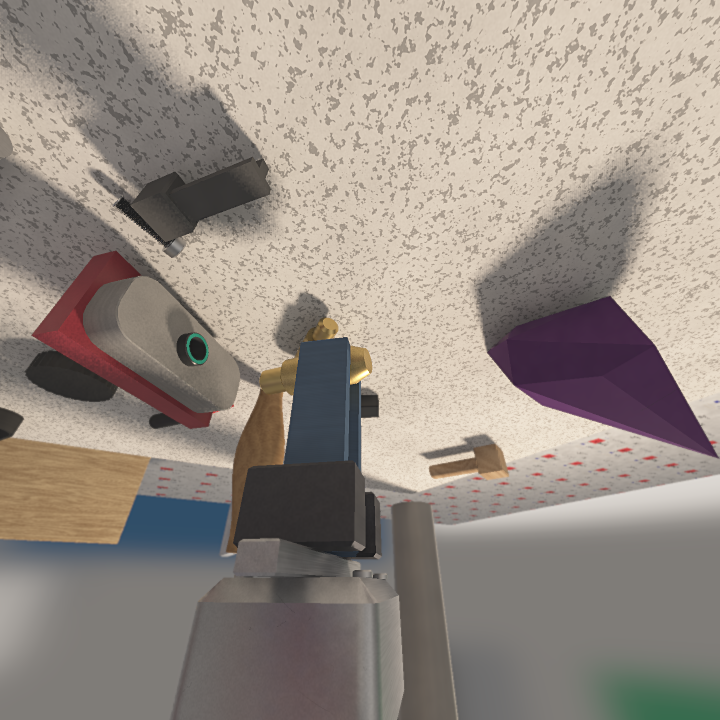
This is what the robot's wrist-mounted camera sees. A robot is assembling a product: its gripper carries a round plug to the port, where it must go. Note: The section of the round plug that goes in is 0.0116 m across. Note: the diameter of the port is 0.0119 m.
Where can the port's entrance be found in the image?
[198, 348]
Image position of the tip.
[264, 383]
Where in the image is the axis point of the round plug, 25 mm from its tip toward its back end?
[312, 372]
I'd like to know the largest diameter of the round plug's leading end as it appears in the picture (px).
17
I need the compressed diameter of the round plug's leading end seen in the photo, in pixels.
10
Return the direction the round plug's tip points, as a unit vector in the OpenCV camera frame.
[-0.94, 0.21, 0.29]
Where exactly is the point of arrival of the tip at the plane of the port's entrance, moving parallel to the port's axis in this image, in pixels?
[201, 391]
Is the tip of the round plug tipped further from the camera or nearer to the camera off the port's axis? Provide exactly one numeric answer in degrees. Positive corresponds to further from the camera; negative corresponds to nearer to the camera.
5.5
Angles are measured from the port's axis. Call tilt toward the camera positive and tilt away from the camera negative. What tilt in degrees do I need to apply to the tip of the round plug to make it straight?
+5.5°
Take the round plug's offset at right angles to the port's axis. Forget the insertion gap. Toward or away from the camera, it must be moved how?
Away from the camera
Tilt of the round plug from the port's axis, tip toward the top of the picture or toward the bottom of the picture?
down
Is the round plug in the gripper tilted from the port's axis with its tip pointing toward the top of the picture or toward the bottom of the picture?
down
